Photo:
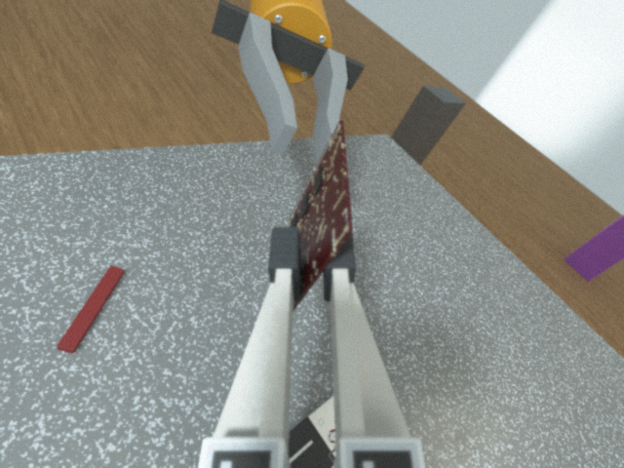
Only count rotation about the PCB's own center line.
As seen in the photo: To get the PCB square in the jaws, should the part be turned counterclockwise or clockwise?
Counterclockwise
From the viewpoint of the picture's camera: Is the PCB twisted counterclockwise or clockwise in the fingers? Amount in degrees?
22 degrees clockwise
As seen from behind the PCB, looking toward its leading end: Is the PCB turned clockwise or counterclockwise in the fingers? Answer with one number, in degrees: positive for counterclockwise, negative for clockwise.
-22
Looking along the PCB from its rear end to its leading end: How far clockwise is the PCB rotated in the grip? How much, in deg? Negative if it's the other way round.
22
